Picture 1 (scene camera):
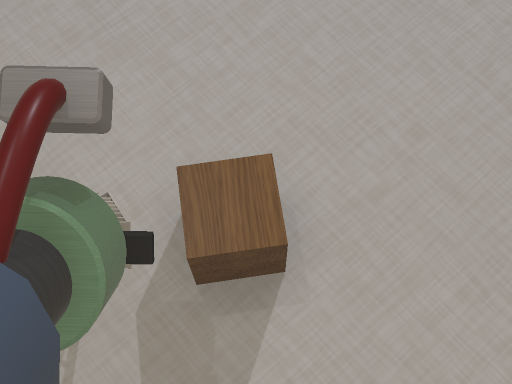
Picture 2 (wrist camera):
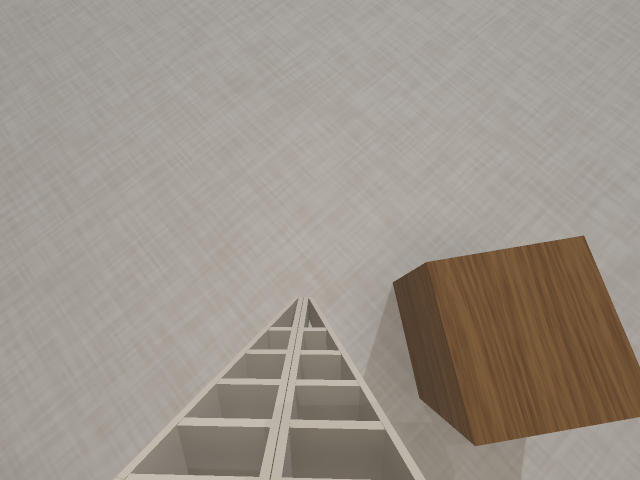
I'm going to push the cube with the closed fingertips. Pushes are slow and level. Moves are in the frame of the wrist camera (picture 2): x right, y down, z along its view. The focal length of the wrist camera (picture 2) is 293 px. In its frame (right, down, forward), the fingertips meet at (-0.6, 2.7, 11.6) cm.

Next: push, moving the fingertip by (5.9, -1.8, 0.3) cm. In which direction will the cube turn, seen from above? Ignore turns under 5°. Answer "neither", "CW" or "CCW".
CW

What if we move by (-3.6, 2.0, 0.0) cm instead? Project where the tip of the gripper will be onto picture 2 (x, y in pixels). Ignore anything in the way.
(212, 358)
